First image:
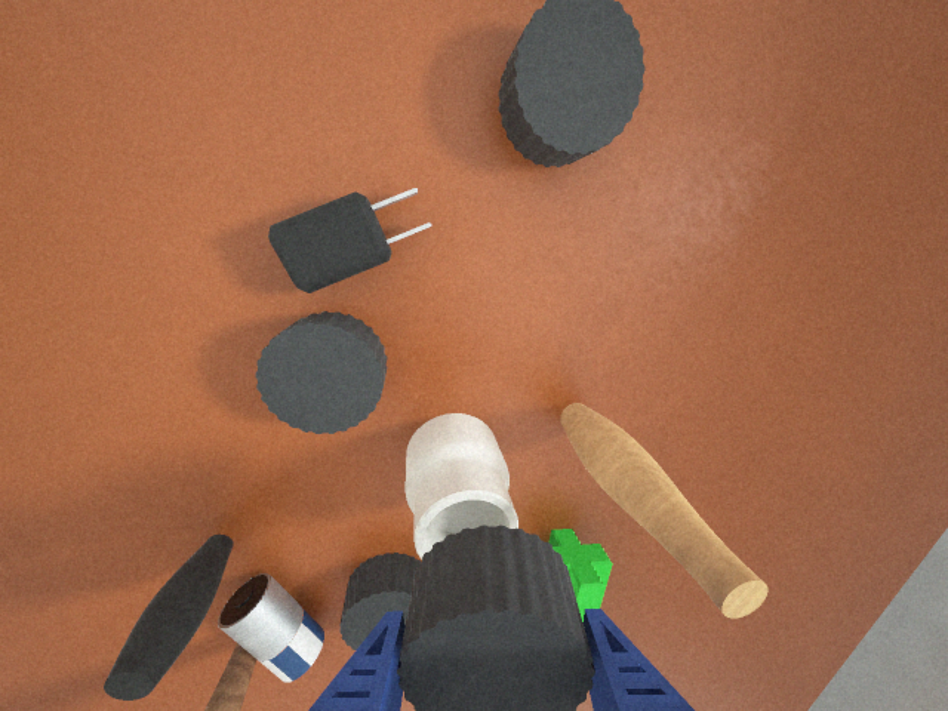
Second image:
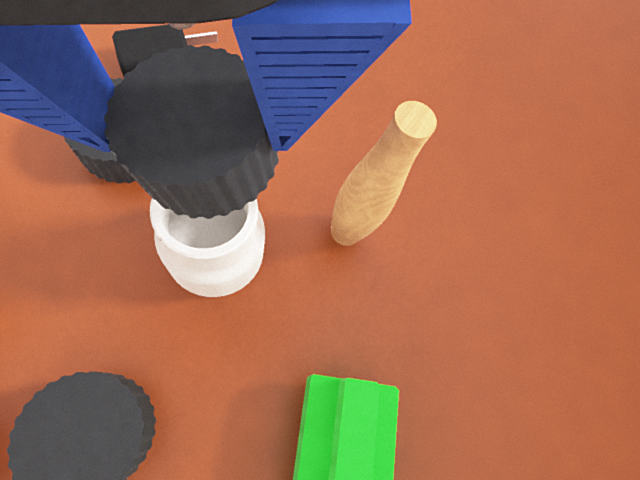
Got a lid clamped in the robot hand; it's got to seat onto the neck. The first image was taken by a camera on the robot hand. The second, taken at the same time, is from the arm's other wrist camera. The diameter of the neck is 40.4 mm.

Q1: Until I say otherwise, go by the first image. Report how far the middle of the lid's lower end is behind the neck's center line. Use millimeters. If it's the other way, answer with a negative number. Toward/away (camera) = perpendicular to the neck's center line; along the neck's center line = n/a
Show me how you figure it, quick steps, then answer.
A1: The first image: leading end at (491, 585), neck at (468, 535)
The second image: leading end at (209, 153), neck at (204, 207)
Let g be the gap along the axis, d the offset away from the first image's camera, and s the offset to the right in the first image
s ≈ 4.3 mm
In the first image it looks 14.6 mm out along the axis: 0.73 g + 0.68 d - 0.01 s = 14.6
In the second image it looks 17.0 mm out along the axis: 0.41 g - 0.9 d - 0.16 s = 17.0
Solving: g = 26.9 mm, d = -7.4 mm
Final answer: -7.4

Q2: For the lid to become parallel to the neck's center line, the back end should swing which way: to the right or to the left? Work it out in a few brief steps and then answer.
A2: Leading end at (491, 585)
20 mm back along its center line: (495, 664)
If it were straight, that would be at (509, 662)
The difference has a component of 14.4 px to the left
At about 4.12 px/mm, that's 14.4 / 4.12 = 3.5 mm
Its back end leans asin(3.5 / 20) = 10° that way, so its leading end points to the right
Final answer: Right

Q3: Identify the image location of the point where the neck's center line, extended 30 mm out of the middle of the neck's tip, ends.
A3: (483, 616)

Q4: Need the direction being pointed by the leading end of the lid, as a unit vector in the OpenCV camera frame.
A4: [0.01, -0.32, 0.95]

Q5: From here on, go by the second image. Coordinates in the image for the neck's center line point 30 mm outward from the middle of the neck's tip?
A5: (195, 170)

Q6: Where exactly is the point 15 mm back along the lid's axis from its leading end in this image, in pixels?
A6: (195, 127)

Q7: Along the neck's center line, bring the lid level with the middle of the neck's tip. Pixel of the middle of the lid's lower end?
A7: (215, 189)

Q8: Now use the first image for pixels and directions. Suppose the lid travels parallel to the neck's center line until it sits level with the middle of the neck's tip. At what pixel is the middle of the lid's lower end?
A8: (475, 517)

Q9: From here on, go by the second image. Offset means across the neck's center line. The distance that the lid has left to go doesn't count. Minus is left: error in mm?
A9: 5.3 mm
